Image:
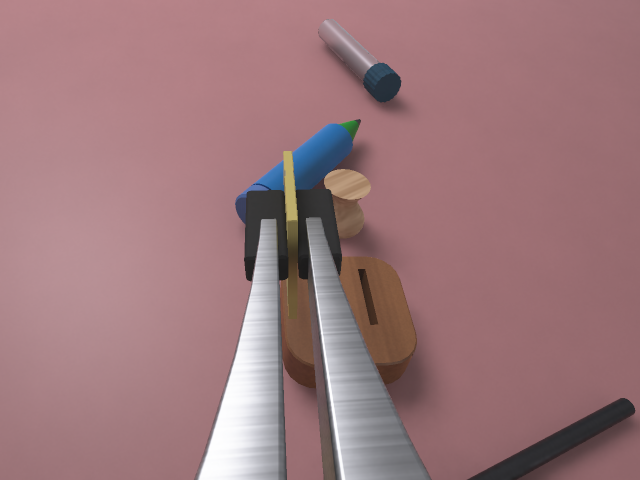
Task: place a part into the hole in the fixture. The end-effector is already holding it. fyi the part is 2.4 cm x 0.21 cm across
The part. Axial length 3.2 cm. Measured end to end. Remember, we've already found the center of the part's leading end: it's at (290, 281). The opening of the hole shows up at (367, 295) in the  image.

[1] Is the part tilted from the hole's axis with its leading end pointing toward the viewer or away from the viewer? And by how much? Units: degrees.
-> toward, 0.5°
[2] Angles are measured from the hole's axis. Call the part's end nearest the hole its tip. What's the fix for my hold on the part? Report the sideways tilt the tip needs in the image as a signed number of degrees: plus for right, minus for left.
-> -4.6°
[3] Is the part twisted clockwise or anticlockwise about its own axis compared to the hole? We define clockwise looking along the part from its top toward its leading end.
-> clockwise
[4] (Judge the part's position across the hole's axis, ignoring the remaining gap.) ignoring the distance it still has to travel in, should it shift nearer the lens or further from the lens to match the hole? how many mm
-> further from the lens, 31.0 mm
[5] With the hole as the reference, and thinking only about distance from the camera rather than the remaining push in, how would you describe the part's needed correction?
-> Further from the camera
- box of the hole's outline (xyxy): [357, 268, 378, 324]
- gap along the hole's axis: 36.3 mm
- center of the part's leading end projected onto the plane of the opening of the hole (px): (282, 354)
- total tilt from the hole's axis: 4.6°
